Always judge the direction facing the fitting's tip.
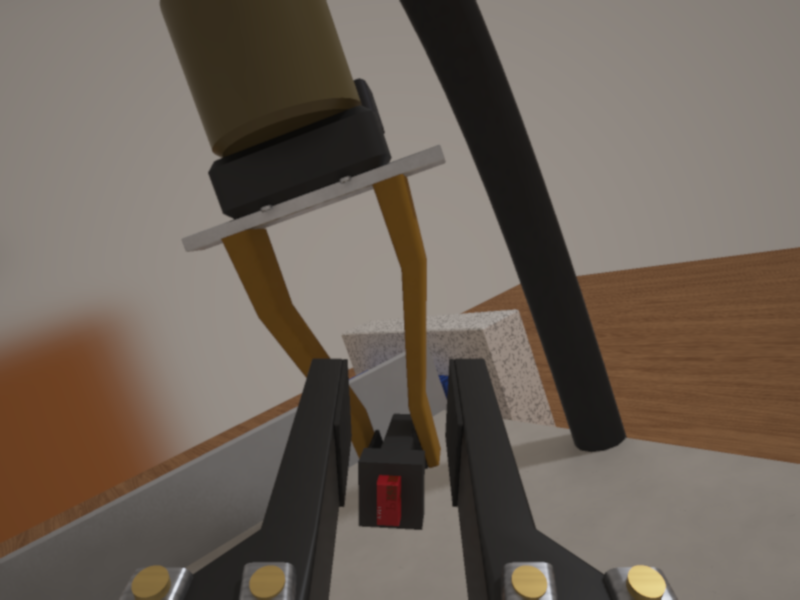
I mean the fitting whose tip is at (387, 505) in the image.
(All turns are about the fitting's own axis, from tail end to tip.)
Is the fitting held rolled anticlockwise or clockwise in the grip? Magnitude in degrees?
18.8° clockwise

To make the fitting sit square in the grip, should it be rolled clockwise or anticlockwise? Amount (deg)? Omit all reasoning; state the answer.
18.8° anticlockwise
